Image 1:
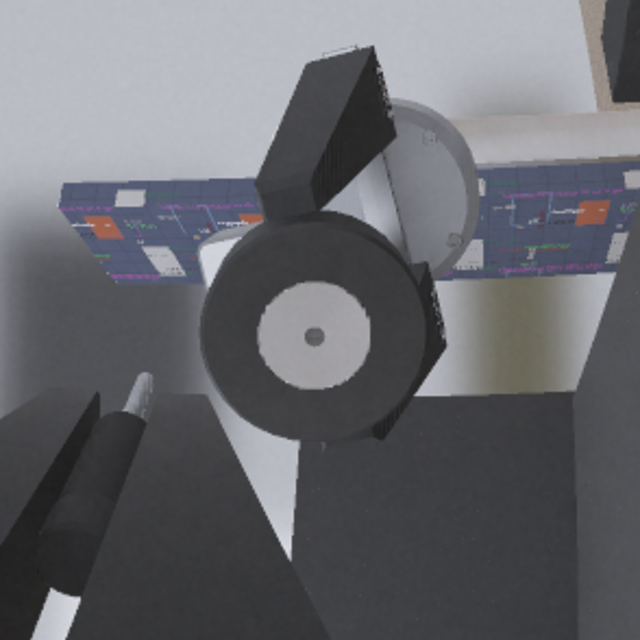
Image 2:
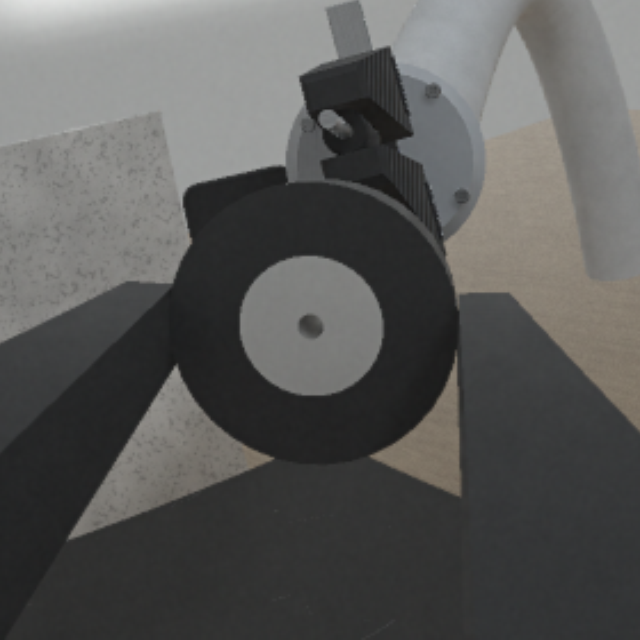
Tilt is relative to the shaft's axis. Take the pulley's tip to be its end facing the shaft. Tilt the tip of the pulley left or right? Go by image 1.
Right
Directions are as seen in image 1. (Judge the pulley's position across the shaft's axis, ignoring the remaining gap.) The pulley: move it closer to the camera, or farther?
Farther
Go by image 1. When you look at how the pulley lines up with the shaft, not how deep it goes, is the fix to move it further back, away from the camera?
Yes
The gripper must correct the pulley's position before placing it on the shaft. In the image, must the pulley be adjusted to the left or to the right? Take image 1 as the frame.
To the left
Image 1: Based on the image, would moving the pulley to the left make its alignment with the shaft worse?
No
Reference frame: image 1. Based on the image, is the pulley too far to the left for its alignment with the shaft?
No
